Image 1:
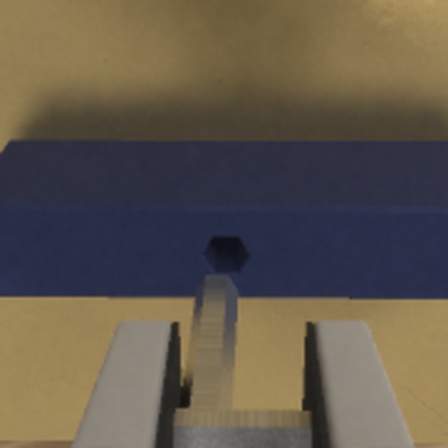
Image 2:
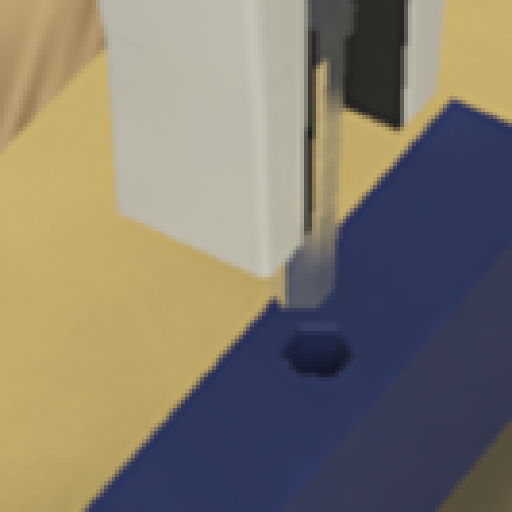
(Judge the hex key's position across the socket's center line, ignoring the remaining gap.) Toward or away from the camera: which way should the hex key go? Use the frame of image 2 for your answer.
Toward the camera

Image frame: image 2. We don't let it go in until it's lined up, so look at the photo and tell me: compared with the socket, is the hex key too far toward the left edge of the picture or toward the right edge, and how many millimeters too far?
Toward the left edge, 2.1 mm
